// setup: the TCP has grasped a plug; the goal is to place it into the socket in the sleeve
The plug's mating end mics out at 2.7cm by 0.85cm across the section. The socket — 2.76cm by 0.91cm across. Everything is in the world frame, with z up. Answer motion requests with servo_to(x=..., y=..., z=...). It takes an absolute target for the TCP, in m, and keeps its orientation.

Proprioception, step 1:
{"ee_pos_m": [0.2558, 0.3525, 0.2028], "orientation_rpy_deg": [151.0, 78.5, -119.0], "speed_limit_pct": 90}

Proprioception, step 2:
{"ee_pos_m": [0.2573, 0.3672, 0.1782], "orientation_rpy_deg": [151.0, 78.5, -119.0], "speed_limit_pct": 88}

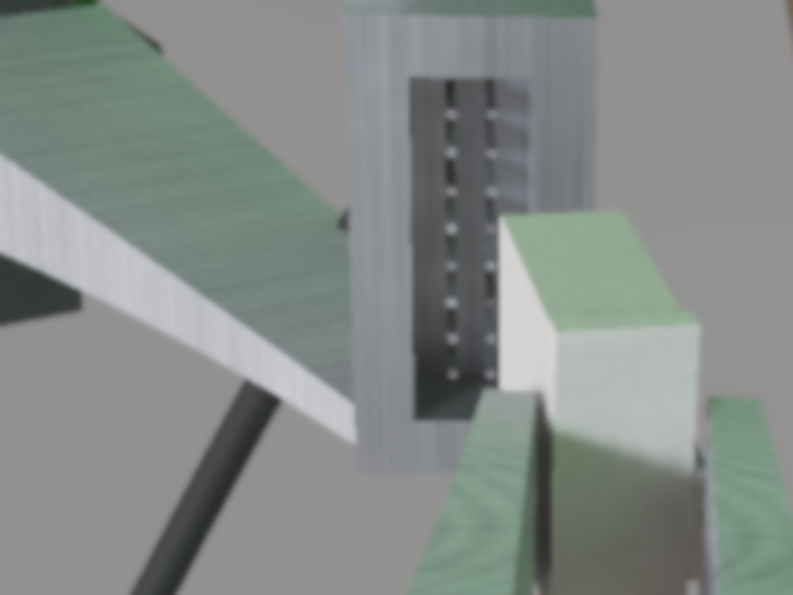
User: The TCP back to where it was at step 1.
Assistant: servo_to(x=0.2558, y=0.3525, z=0.2028)
